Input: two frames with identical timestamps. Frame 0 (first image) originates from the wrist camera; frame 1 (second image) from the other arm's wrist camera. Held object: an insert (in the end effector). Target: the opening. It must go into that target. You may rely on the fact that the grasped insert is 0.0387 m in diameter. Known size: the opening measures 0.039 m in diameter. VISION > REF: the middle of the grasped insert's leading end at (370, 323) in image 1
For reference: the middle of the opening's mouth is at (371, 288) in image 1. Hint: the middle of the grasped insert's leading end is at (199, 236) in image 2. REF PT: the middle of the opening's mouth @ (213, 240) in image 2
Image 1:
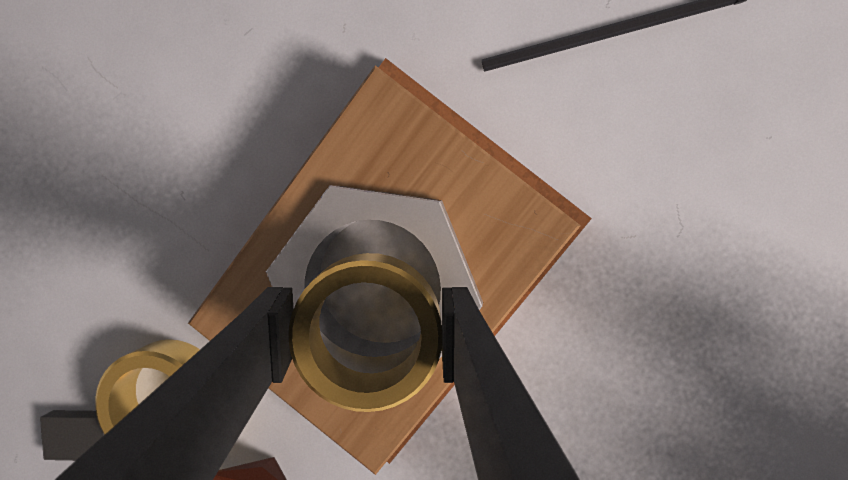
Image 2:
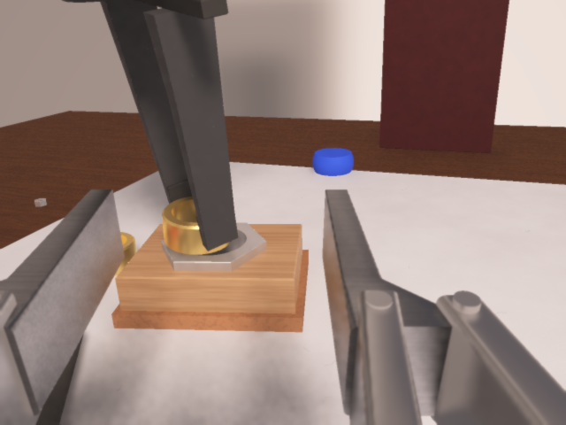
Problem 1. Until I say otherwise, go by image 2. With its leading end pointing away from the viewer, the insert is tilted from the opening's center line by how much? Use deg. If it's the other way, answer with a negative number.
+7
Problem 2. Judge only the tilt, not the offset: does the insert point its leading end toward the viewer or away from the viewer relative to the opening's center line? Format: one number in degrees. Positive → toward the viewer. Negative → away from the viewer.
-7
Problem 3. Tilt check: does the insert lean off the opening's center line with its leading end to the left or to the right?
left
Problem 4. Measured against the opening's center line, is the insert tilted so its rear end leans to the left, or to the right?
right
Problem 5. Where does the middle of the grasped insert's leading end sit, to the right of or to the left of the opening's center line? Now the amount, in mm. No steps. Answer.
left, 7.7 mm
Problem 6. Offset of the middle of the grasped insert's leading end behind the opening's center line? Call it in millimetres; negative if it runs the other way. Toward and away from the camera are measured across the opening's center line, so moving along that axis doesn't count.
-3.8
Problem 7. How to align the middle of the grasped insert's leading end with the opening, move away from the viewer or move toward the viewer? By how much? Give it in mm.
away, 3.8 mm
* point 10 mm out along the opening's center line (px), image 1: (364, 295)
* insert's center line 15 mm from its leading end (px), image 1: (365, 336)
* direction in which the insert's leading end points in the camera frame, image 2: [-0.03, 0.89, 0.46]
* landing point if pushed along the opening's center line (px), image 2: (199, 244)
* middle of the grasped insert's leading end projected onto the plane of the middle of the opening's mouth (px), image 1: (374, 319)
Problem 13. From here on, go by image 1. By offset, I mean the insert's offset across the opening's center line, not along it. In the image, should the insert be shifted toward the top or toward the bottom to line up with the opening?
Toward the top
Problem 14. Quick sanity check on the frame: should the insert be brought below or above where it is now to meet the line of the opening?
Above
